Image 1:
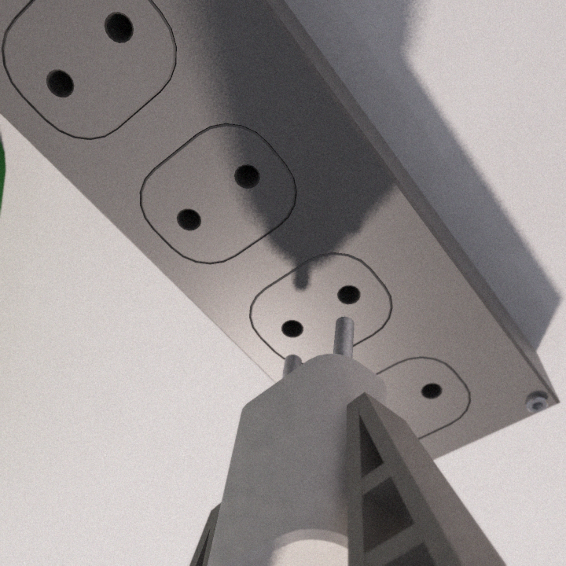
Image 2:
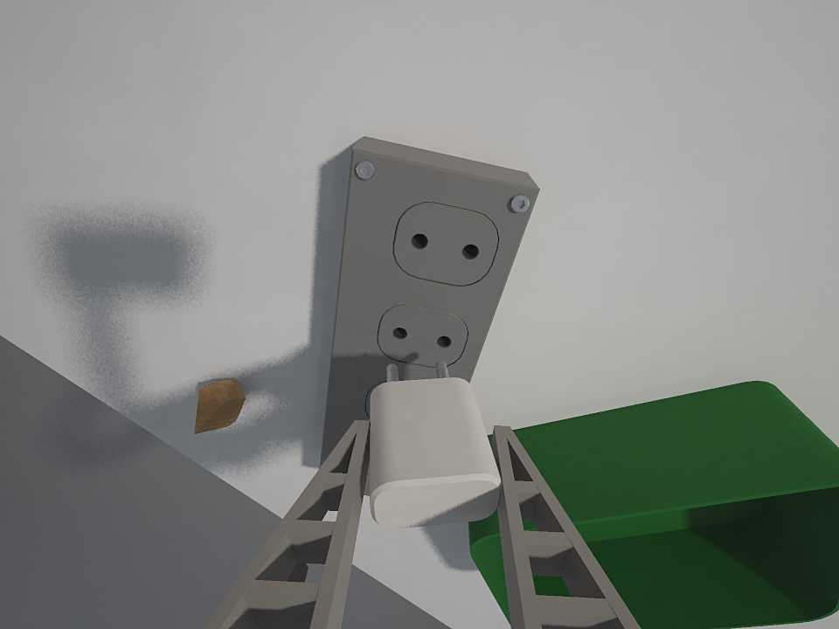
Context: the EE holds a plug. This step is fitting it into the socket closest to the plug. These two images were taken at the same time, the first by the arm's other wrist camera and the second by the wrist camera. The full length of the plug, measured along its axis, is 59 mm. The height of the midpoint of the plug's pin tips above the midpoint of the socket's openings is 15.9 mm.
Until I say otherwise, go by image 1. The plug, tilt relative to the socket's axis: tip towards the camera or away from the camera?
towards
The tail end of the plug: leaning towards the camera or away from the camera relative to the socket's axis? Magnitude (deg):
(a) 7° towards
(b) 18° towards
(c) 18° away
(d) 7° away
d
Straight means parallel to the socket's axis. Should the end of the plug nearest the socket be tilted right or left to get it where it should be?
left
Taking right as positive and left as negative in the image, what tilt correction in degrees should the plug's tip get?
-5°
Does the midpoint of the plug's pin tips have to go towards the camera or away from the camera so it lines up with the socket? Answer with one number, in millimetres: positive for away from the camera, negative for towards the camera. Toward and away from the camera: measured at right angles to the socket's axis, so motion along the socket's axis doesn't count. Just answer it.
3
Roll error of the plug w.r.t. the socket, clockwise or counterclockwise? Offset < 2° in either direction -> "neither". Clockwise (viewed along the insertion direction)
counterclockwise
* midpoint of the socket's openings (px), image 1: x=320, y=312
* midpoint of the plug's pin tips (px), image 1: x=318, y=341
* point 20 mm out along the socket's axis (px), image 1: x=320, y=359
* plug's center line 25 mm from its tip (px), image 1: x=309, y=423
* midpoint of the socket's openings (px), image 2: x=422, y=337
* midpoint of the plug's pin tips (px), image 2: x=416, y=365
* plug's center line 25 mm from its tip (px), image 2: x=423, y=412
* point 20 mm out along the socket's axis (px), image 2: x=419, y=368
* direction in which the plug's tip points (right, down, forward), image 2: [-0.10, -0.52, 0.85]
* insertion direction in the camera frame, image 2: [0.05, -0.54, 0.84]
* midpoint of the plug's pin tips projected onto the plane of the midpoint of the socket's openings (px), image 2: x=418, y=341
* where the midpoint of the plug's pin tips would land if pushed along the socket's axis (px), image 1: x=318, y=304
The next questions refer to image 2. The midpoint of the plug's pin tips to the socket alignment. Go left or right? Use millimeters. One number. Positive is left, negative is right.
-1
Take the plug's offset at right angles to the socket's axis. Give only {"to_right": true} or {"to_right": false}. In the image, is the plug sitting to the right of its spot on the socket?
{"to_right": false}
